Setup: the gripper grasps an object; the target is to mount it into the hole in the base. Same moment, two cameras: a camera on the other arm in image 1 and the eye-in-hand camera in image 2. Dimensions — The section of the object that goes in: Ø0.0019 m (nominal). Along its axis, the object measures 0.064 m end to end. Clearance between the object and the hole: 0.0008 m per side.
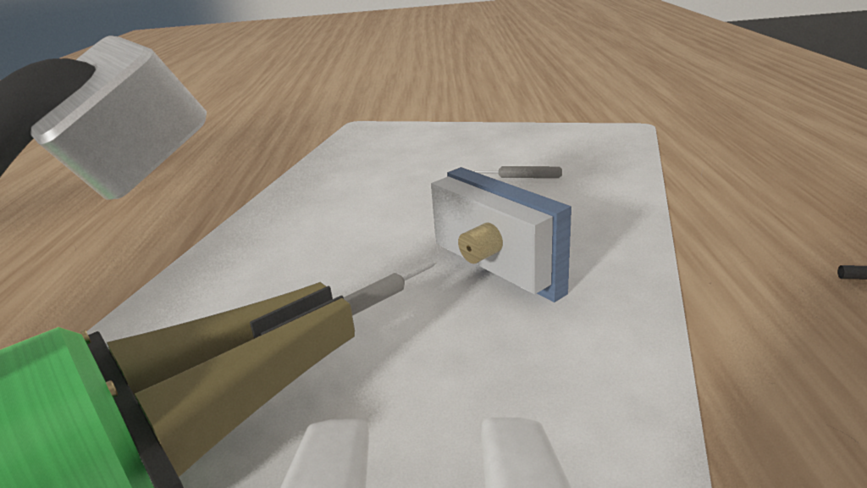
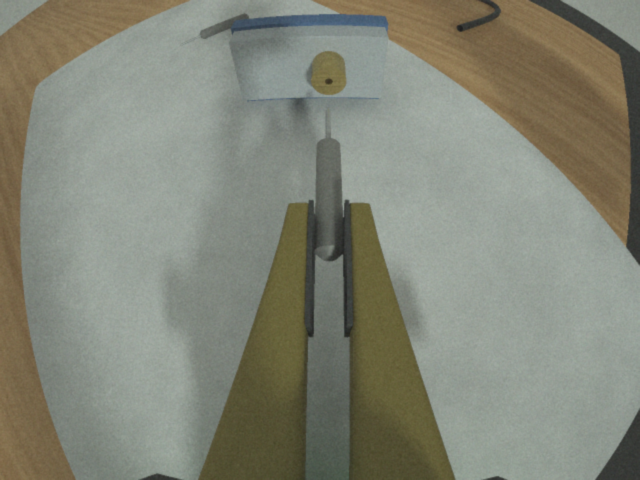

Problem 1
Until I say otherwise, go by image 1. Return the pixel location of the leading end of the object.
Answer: [436, 262]
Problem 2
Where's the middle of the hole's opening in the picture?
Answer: [468, 248]
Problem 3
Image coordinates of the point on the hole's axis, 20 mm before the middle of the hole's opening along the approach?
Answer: [435, 264]
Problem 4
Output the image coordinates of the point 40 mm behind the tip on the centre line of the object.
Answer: [362, 299]
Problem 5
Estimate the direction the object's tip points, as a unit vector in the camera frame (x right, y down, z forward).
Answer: [0.77, -0.36, 0.53]
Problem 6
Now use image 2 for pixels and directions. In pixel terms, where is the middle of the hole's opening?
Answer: [328, 81]
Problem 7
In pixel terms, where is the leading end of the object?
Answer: [328, 107]
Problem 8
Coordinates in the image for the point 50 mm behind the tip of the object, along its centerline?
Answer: [329, 215]
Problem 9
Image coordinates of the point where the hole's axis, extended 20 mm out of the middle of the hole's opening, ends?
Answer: [329, 109]
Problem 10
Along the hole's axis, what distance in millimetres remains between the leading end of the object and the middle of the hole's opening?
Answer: 19.3 mm
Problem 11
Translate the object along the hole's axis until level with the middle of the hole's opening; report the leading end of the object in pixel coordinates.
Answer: [327, 80]
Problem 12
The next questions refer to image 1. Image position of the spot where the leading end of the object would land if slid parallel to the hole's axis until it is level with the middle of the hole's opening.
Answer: [468, 247]
